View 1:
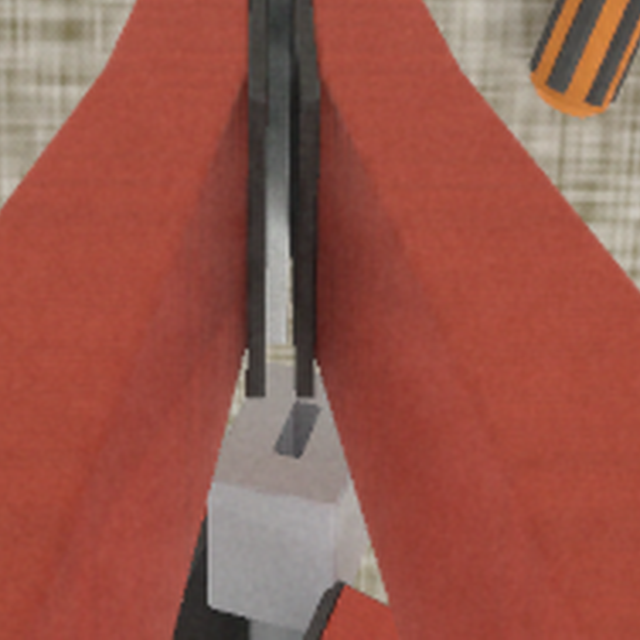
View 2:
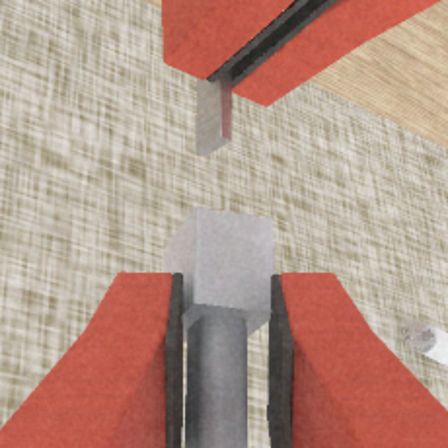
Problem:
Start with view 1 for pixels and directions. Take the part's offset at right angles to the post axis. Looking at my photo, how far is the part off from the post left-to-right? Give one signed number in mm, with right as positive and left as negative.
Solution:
+2.3 mm
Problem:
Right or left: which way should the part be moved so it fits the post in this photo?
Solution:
left
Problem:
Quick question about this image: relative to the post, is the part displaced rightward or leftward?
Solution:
It's displaced rightward.
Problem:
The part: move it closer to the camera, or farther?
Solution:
Closer
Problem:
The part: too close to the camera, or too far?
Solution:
Too far
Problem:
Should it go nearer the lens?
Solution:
Yes
